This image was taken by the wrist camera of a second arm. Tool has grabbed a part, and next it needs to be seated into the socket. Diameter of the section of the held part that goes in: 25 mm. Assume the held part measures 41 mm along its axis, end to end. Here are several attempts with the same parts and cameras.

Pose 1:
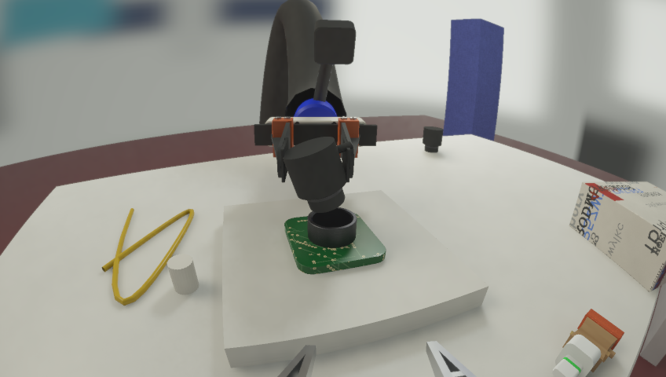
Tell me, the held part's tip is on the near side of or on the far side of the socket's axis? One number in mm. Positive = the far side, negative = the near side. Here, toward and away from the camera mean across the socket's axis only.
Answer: 3.6
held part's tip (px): (327, 203)
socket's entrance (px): (332, 217)
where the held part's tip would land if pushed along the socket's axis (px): (327, 214)

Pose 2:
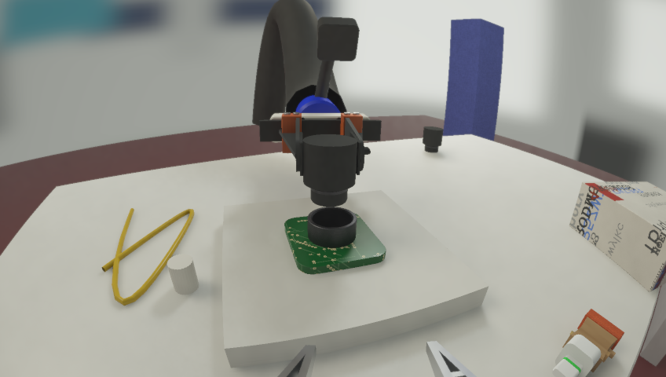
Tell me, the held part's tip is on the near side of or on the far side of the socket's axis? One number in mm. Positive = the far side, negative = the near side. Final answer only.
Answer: 5.8
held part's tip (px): (328, 199)
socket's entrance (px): (332, 217)
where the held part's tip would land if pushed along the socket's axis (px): (328, 213)

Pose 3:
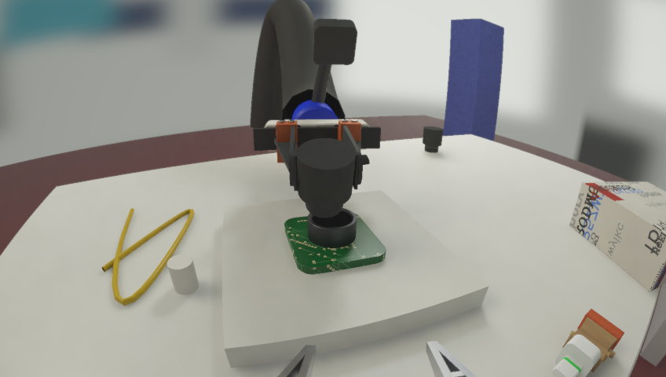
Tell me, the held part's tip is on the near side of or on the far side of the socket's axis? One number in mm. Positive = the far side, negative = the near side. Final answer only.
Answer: -0.3
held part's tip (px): (324, 205)
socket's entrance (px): (332, 217)
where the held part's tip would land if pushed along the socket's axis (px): (324, 217)

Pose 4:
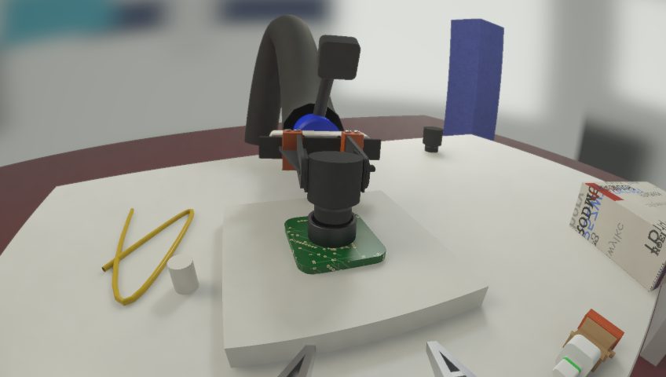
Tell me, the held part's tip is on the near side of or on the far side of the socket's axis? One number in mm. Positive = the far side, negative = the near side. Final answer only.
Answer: -2.2
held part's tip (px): (332, 217)
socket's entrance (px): (332, 217)
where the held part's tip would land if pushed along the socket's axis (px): (332, 218)

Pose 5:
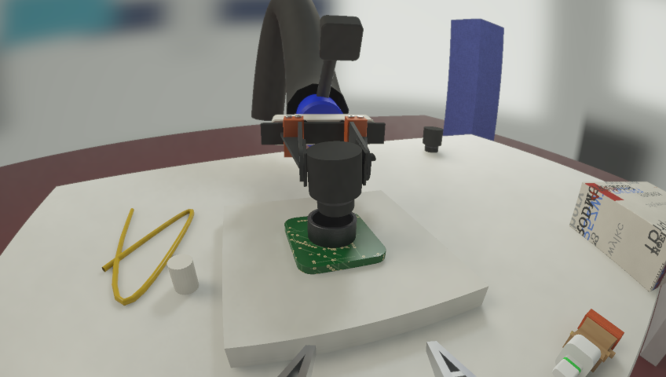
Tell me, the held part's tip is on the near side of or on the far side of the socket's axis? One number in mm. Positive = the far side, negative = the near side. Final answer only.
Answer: 1.8
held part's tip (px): (335, 207)
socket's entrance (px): (332, 217)
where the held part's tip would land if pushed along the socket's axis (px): (335, 215)

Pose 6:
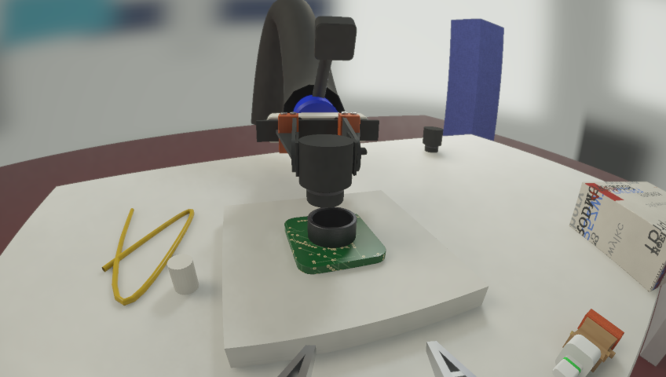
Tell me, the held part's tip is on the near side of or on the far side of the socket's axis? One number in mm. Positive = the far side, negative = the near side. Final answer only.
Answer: 3.3
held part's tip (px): (325, 200)
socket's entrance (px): (332, 217)
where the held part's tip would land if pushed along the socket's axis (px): (324, 214)

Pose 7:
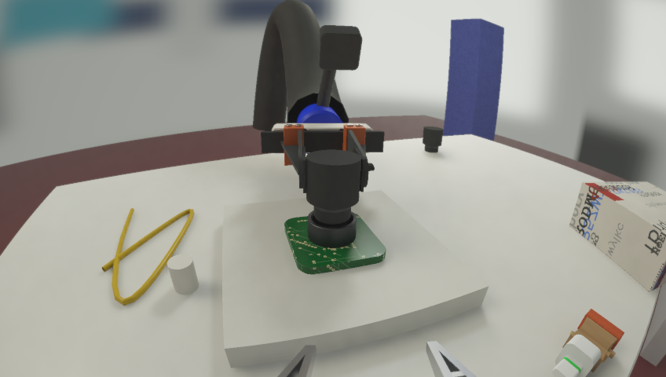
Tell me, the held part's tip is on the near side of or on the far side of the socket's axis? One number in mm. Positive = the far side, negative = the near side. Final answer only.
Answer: 0.0
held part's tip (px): (332, 215)
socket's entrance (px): (332, 217)
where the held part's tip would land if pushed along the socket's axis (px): (332, 217)

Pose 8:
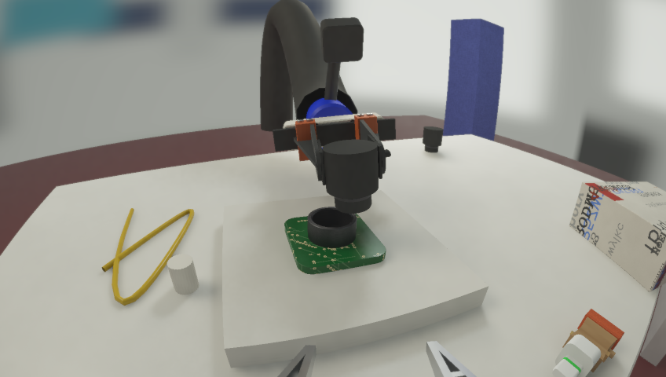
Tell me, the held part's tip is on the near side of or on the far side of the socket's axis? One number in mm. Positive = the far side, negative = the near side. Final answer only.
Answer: 3.4
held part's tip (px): (353, 205)
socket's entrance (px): (332, 217)
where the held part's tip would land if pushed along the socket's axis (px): (352, 215)
